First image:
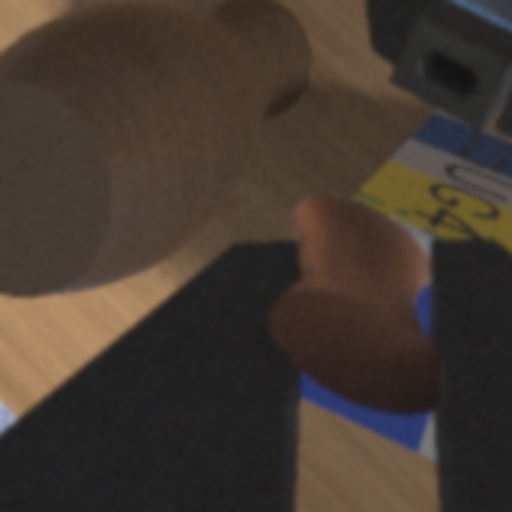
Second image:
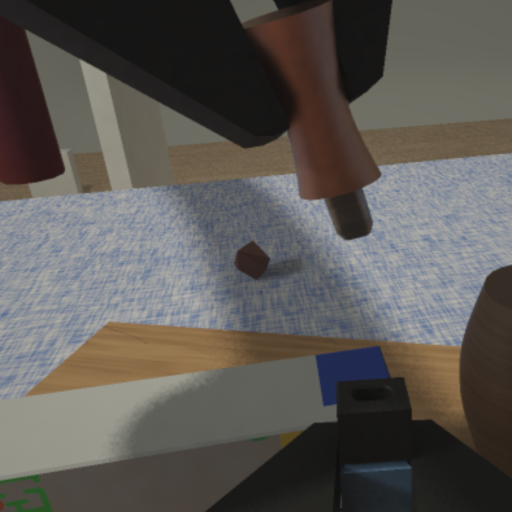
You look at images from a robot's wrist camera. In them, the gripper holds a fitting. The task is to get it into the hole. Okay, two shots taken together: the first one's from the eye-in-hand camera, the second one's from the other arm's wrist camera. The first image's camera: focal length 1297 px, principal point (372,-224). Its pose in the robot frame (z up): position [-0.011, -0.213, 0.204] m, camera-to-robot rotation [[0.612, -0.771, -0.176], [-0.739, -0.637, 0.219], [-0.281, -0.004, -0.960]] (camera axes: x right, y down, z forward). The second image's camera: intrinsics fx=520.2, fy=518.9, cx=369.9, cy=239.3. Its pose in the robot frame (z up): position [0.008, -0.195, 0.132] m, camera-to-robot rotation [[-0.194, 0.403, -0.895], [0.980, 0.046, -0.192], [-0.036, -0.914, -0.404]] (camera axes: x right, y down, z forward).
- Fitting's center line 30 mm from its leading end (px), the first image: (360,349)
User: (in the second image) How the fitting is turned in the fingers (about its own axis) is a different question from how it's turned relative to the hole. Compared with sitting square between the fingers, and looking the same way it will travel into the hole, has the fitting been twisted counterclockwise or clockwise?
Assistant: clockwise
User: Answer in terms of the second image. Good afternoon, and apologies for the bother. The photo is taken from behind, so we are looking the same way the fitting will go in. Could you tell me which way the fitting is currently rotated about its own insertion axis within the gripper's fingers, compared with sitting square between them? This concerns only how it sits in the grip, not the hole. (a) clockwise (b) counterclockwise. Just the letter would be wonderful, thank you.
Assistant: a
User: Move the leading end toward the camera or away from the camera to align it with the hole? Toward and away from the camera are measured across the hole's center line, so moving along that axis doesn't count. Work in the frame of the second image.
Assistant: Toward
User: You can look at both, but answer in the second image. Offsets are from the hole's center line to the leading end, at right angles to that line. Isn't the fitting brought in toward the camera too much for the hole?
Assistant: No
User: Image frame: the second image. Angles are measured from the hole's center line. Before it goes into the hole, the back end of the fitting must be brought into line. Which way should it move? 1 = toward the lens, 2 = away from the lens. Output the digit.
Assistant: 2
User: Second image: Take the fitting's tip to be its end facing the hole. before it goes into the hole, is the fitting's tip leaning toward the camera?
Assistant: no
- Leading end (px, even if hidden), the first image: (360,215)
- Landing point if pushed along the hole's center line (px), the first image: (438,128)
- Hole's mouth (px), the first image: (448,74)
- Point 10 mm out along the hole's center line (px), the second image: (370,333)
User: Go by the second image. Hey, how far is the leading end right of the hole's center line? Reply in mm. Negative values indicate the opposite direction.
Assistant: -1.5
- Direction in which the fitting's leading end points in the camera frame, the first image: [-0.01, 0.08, 1.00]
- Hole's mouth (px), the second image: (372,392)
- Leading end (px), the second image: (357,234)
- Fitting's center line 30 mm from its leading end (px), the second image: (283,17)
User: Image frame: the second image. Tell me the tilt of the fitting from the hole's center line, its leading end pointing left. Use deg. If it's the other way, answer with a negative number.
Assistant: -14
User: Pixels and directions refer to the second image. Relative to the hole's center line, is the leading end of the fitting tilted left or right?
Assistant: Right
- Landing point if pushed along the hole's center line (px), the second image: (361,372)
